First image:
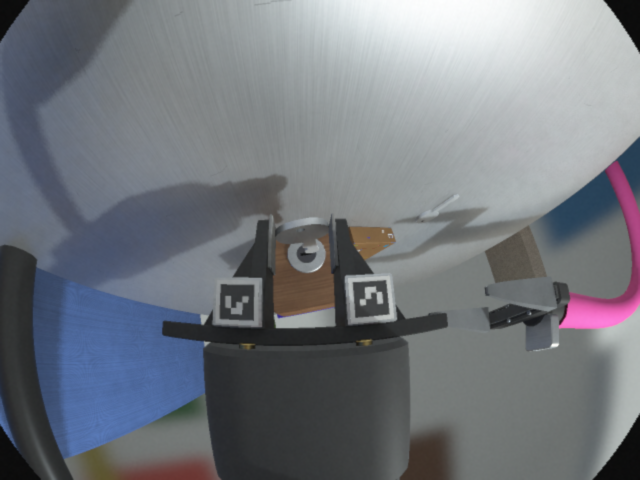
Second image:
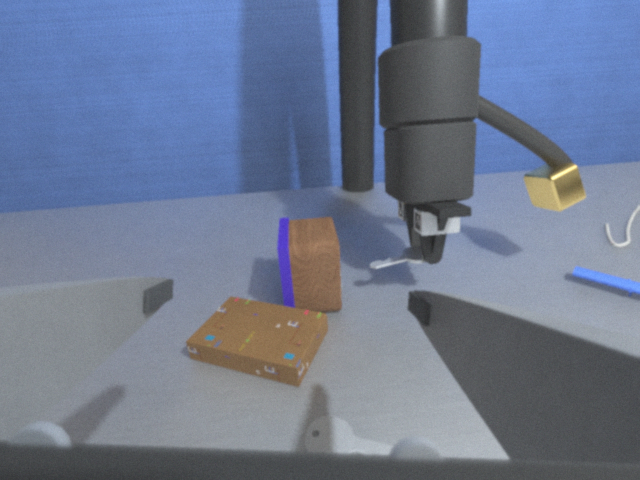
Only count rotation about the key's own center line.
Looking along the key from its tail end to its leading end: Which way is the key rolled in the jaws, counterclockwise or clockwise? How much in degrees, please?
counterclockwise, 9°
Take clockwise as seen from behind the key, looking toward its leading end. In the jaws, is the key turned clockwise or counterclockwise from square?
counterclockwise
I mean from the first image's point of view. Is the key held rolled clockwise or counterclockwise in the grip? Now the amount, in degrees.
counterclockwise, 9°
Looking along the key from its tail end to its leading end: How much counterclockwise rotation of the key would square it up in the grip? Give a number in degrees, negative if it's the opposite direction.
-9
